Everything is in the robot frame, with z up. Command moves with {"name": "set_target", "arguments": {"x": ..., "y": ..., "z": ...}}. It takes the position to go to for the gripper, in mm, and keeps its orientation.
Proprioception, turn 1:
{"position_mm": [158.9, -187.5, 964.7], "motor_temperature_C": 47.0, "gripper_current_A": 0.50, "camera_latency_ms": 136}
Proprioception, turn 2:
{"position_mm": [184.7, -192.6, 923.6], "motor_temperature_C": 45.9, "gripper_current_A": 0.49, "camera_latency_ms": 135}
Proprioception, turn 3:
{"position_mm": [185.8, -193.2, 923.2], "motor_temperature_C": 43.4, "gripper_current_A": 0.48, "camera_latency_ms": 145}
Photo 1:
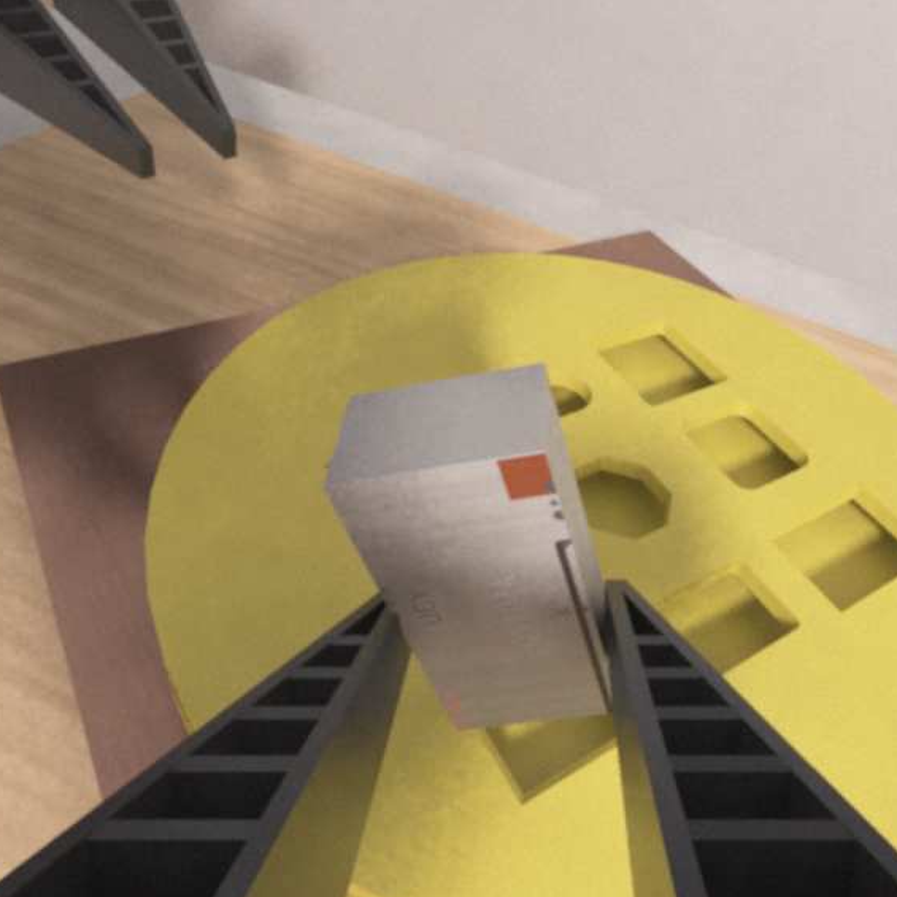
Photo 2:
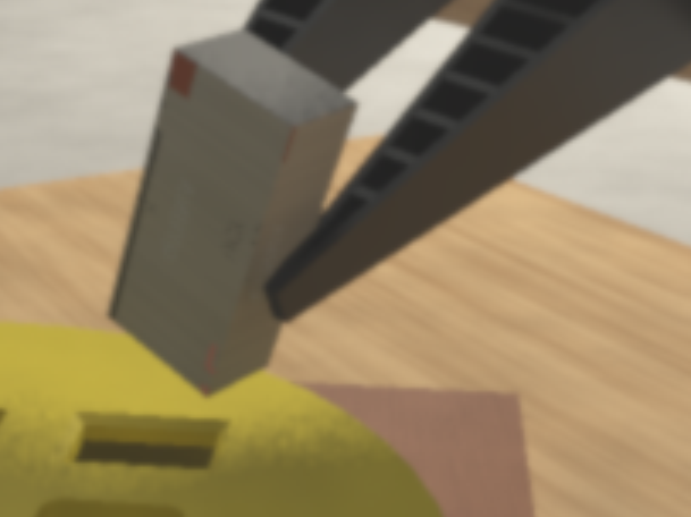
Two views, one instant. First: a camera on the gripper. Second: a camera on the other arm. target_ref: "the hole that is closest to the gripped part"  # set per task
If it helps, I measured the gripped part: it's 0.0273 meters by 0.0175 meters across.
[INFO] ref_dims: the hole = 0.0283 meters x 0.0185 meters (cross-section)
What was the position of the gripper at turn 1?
[158.9, -187.5, 964.7]
